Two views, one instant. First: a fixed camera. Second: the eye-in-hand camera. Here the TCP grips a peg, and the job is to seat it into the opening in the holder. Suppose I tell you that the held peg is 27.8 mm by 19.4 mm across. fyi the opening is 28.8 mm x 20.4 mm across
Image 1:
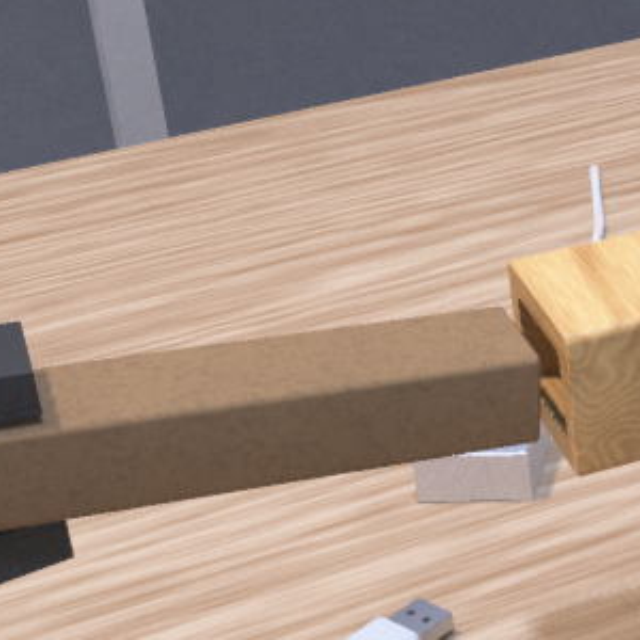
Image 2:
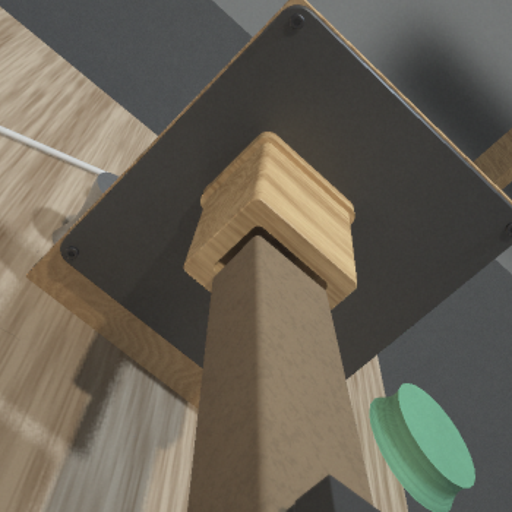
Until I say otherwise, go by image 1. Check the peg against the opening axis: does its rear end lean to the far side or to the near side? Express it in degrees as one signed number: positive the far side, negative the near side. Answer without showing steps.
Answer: -4
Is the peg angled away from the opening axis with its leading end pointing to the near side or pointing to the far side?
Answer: far side
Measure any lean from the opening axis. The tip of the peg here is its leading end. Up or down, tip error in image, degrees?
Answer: Down 5°
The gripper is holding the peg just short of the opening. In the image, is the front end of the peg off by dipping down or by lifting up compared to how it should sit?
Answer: down
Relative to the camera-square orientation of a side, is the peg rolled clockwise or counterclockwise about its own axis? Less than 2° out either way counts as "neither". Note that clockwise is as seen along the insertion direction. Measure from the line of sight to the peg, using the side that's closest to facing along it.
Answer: clockwise
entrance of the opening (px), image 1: (542, 366)
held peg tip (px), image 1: (520, 372)
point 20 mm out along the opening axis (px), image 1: (448, 389)
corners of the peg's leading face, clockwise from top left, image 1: (502, 307), (540, 359), (540, 439), (502, 384)
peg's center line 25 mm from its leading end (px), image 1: (401, 389)
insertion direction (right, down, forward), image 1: [0.91, -0.19, 0.36]
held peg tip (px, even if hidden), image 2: (270, 286)
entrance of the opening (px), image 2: (270, 276)
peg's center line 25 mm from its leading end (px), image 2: (273, 335)
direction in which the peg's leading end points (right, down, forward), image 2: [-0.06, -0.25, 0.97]
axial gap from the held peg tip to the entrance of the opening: 4.6 mm
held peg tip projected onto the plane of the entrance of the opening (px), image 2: (270, 277)
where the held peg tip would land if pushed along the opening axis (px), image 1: (542, 366)
